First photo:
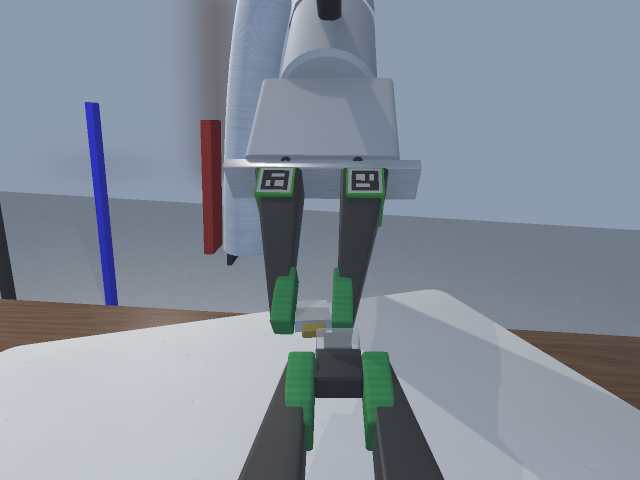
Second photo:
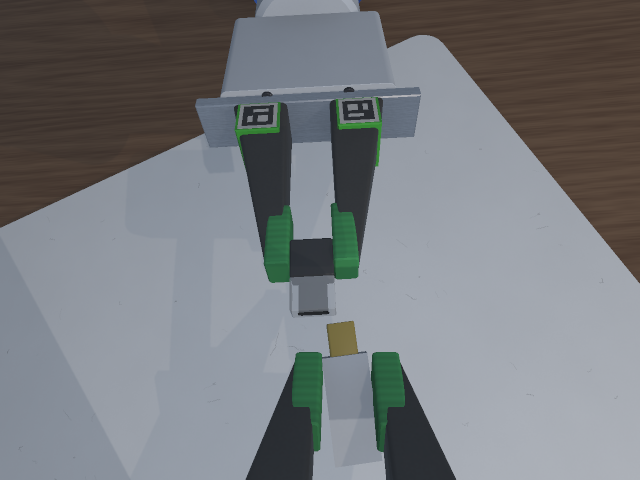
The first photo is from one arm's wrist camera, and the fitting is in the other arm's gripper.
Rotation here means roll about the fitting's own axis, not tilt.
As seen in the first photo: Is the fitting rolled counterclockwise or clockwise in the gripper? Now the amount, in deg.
2° counterclockwise
